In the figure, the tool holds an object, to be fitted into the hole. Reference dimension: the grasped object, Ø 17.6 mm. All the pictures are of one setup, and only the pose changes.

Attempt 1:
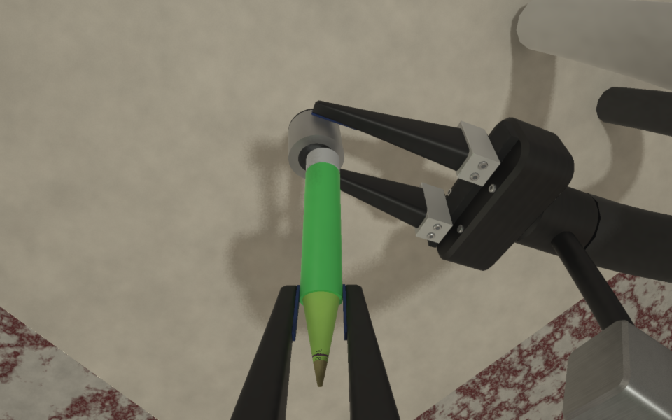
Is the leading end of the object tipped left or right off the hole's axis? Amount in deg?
right, 5 degrees
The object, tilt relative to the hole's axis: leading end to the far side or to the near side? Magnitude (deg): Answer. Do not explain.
near side, 7 degrees
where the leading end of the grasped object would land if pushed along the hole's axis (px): (322, 154)
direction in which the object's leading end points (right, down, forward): [-0.01, -0.78, 0.63]

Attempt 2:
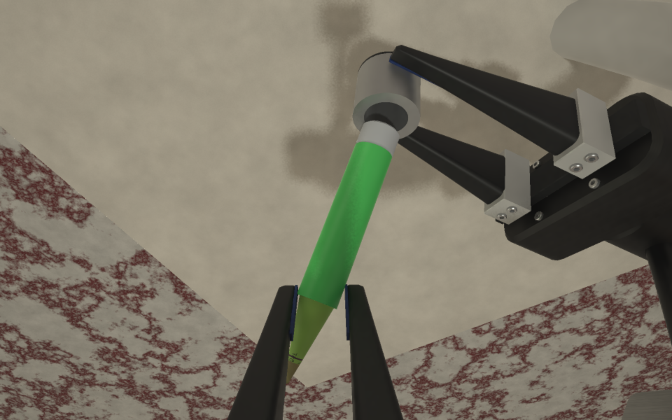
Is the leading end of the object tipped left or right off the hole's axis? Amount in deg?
right, 15 degrees
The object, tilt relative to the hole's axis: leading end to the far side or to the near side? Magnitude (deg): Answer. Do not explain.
near side, 15 degrees
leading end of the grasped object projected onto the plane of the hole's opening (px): (382, 125)
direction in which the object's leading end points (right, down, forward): [0.35, -0.91, 0.23]

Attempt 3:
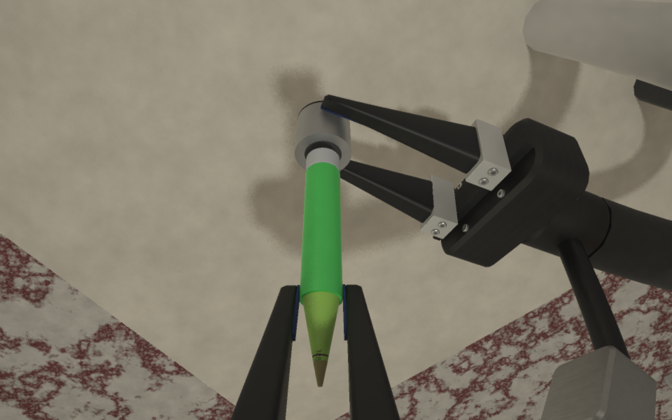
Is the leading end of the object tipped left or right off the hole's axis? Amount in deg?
0 degrees
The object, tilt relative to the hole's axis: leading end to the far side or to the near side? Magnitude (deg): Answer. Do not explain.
0 degrees
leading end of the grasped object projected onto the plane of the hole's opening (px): (323, 154)
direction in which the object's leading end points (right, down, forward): [-0.01, -0.78, 0.63]

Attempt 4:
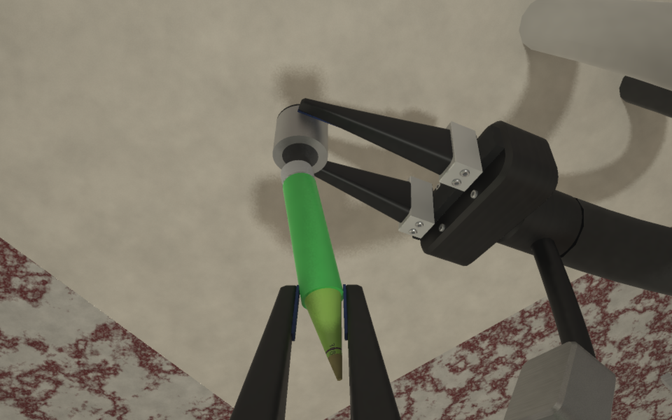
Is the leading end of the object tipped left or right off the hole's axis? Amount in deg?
left, 10 degrees
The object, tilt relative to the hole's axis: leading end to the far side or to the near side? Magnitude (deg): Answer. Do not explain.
far side, 7 degrees
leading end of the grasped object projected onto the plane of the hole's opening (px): (297, 160)
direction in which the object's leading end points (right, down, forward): [-0.20, -0.69, 0.69]

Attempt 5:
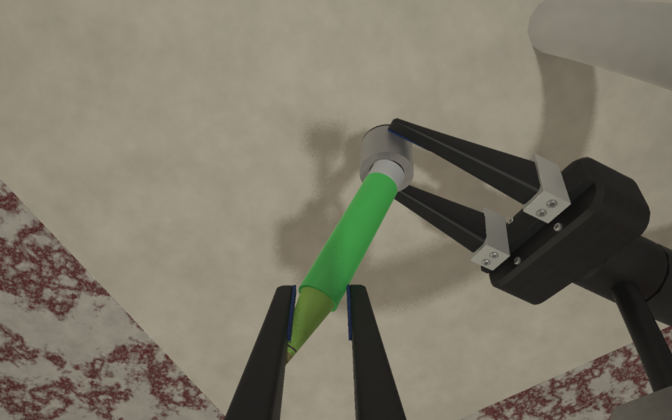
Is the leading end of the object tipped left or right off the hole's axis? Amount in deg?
right, 20 degrees
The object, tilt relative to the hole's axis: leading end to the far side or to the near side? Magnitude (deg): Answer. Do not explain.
near side, 3 degrees
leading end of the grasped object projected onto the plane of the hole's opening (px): (389, 158)
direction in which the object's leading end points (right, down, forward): [0.43, -0.68, 0.59]
